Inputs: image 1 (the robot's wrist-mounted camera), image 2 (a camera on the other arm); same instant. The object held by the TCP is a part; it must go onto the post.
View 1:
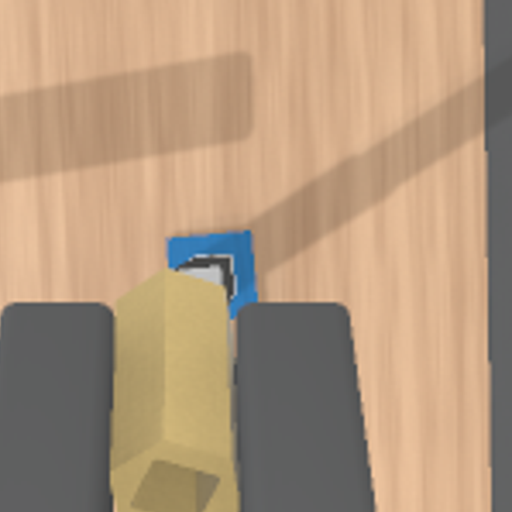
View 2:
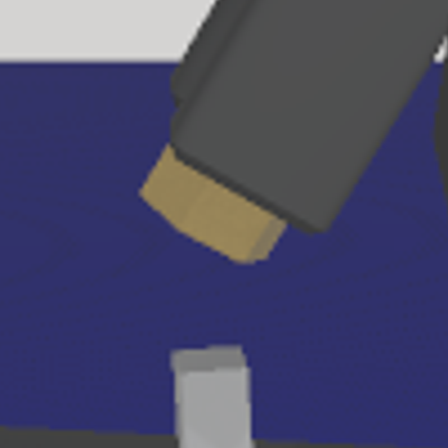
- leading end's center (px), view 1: [175, 316]
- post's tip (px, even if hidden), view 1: [181, 310]
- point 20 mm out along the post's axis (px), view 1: [171, 321]
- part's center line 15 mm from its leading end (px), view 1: [175, 409]
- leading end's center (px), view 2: [201, 228]
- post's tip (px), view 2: [209, 359]
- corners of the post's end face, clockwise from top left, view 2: [171, 351], [239, 345], [248, 367], [178, 373]
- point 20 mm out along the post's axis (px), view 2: [196, 149]
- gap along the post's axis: 12.6 mm
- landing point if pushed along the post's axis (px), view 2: [209, 359]
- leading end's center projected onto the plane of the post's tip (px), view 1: [181, 310]
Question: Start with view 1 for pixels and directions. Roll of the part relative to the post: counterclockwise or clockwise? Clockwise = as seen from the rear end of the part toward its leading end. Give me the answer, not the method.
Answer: clockwise
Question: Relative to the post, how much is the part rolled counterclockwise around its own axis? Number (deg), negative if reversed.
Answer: -28
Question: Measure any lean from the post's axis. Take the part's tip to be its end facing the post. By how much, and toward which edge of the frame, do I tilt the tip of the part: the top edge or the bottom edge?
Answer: 34° toward the bottom edge
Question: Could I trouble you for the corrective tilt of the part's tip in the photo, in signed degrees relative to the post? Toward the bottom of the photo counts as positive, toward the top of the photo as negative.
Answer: +34°
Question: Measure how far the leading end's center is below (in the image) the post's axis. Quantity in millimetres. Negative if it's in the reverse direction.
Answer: 0.0
